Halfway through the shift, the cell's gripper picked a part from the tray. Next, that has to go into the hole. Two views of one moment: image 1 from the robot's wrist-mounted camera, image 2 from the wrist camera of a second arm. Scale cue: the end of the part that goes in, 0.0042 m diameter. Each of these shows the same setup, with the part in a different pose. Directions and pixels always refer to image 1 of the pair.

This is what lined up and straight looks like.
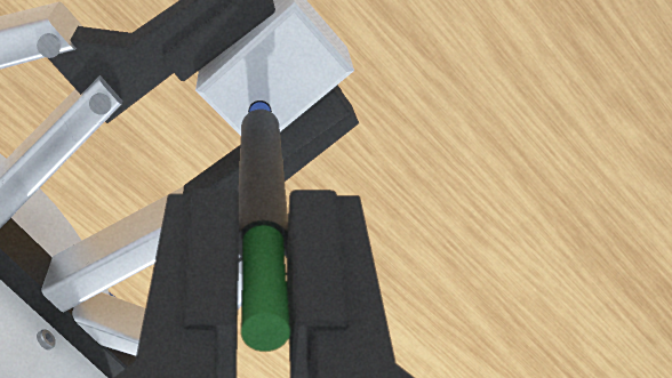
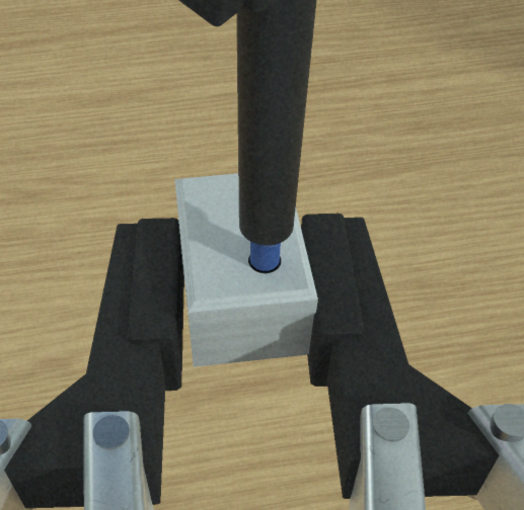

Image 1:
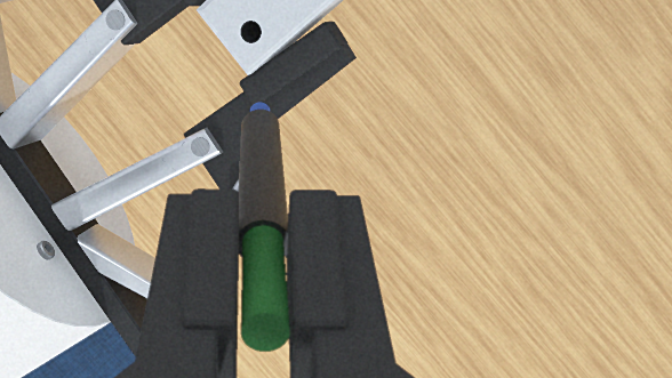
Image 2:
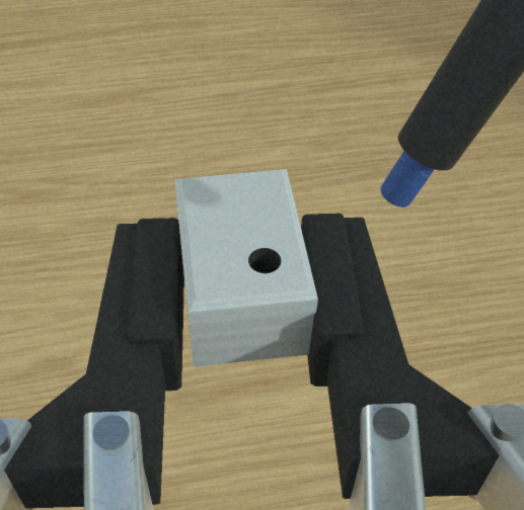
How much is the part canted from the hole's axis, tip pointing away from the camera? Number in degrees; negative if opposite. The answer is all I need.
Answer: 9
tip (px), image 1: [259, 111]
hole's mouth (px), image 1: [250, 32]
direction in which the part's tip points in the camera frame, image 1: [0.00, -0.52, 0.85]
